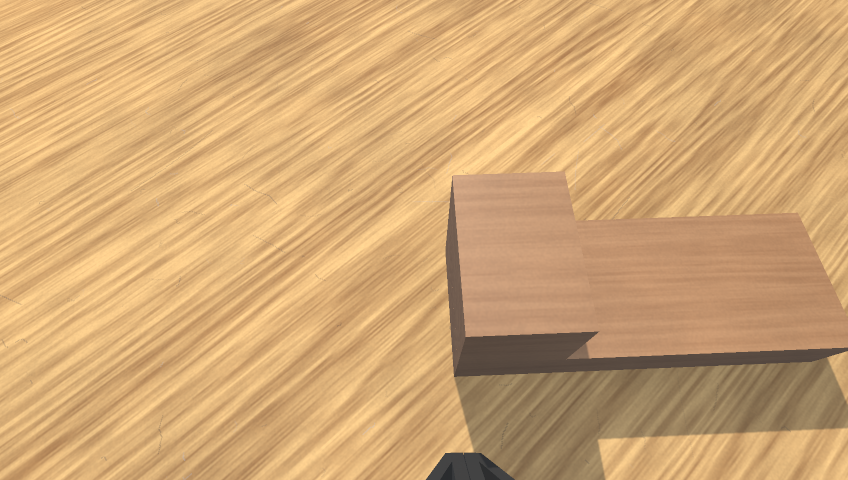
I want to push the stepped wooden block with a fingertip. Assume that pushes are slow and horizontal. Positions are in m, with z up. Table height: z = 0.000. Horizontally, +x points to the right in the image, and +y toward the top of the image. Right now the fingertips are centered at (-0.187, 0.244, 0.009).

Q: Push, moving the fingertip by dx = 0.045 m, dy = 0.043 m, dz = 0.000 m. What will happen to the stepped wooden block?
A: It slides along with almost no turn.

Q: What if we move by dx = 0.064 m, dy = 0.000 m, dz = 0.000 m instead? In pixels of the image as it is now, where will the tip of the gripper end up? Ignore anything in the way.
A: (710, 466)
